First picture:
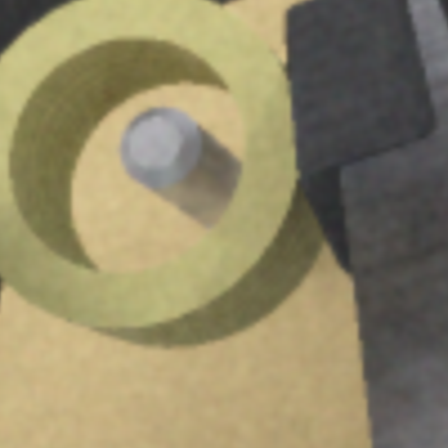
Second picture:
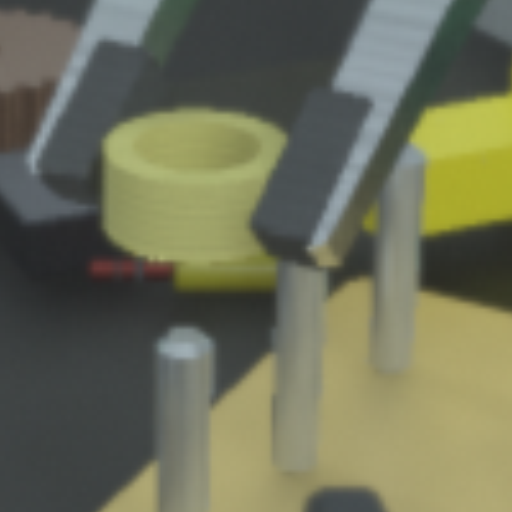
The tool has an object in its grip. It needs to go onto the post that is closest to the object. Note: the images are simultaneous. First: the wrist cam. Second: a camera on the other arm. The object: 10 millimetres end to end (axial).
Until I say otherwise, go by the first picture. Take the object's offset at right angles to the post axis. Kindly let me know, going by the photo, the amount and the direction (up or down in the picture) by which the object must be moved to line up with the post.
Up, 6.3 mm
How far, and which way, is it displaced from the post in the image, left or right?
5.1 mm right
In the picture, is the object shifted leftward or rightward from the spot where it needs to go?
It's shifted rightward.
